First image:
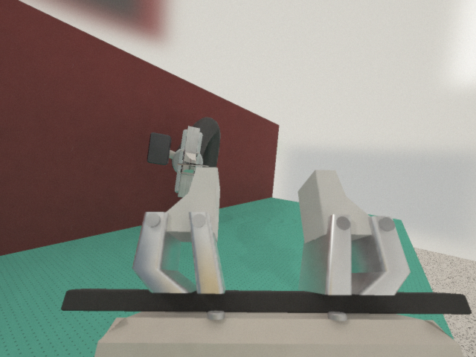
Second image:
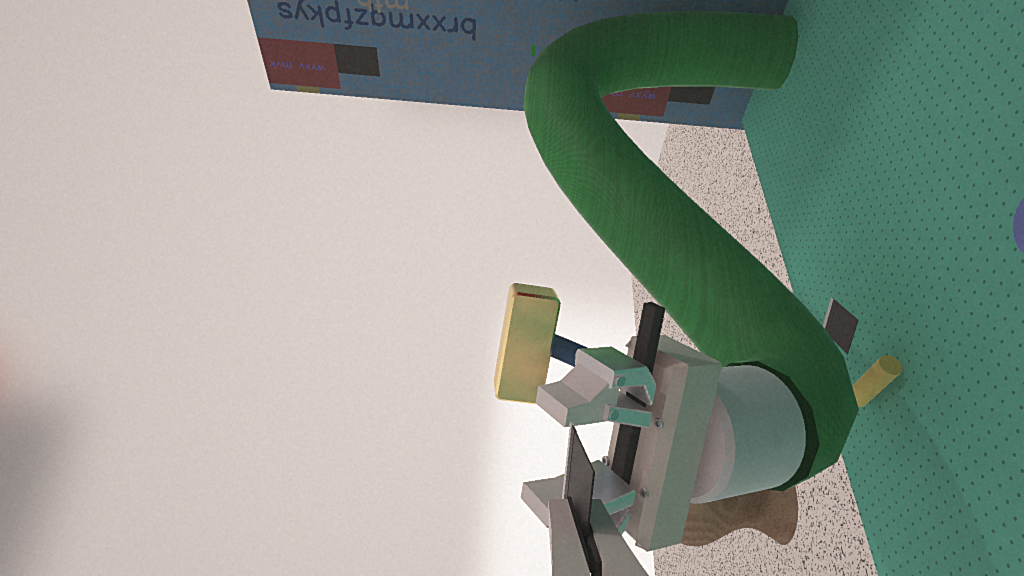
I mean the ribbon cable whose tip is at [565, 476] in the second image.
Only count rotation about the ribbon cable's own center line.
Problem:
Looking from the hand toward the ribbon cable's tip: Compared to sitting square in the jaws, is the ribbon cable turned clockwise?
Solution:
yes
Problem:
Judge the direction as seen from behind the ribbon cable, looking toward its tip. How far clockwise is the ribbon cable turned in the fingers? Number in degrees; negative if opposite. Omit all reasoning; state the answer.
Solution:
+6.1
